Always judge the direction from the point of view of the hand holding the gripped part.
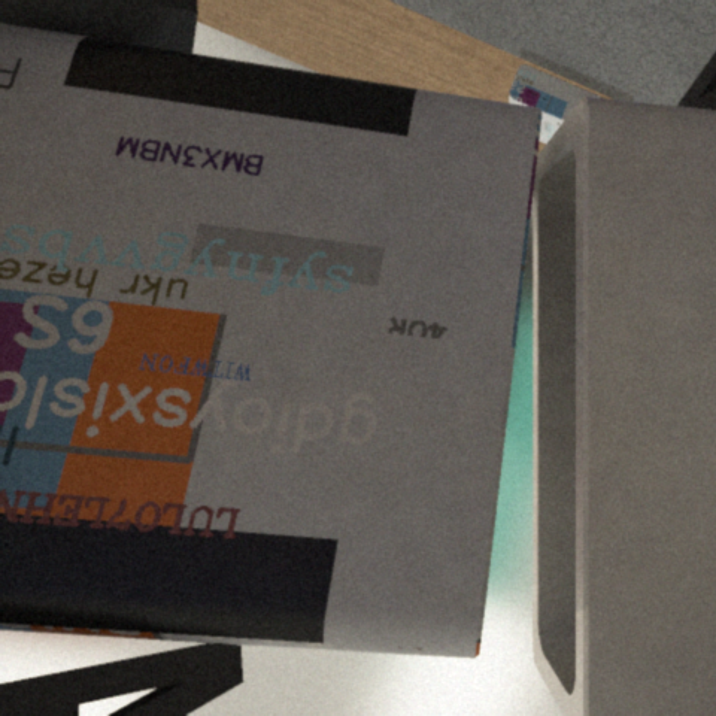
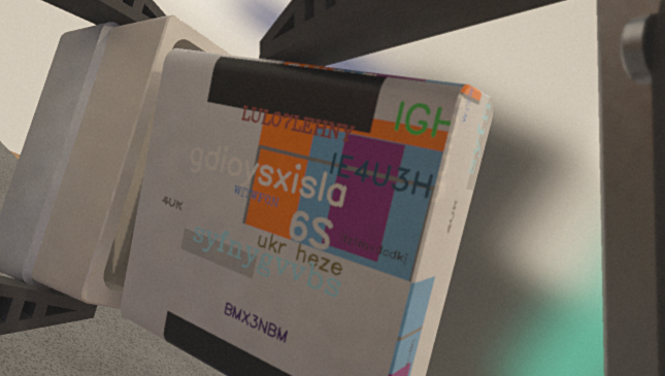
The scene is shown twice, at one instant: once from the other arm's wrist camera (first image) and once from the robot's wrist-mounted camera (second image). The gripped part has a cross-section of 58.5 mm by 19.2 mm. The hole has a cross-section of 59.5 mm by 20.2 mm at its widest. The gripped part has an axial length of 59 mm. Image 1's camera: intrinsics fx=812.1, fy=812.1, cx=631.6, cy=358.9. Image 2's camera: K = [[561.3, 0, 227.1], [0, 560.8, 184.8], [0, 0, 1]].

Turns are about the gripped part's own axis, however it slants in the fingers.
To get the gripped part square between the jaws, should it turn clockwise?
yes
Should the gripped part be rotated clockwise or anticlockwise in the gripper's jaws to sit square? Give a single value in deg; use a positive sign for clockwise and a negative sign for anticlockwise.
2
